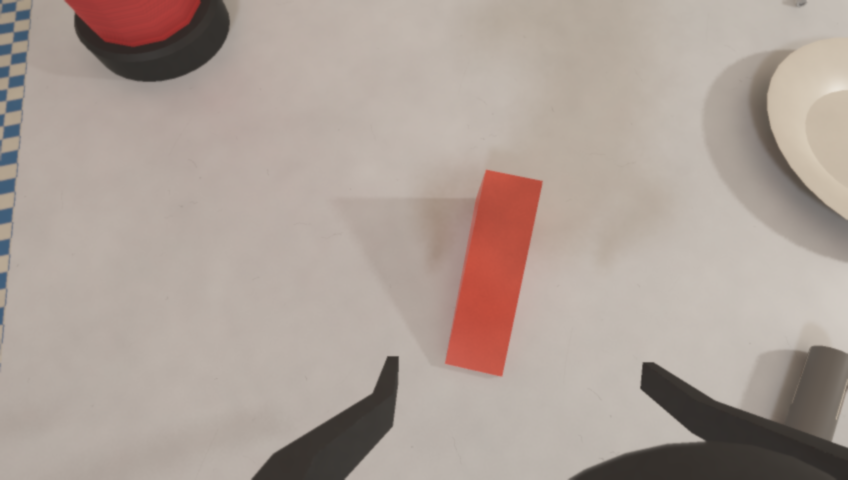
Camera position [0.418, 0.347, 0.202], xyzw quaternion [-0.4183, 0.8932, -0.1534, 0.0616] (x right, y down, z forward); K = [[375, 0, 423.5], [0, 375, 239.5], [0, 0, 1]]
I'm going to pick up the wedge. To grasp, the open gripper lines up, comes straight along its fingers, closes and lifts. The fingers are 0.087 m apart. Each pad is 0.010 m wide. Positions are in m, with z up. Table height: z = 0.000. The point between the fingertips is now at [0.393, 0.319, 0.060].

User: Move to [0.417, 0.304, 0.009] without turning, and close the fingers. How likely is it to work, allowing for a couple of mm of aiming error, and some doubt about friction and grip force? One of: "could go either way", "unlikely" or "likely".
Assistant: could go either way

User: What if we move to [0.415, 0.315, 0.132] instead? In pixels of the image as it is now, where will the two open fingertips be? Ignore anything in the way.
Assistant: [327, 265] and [777, 277]

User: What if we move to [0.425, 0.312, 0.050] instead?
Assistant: [363, 294] and [576, 299]
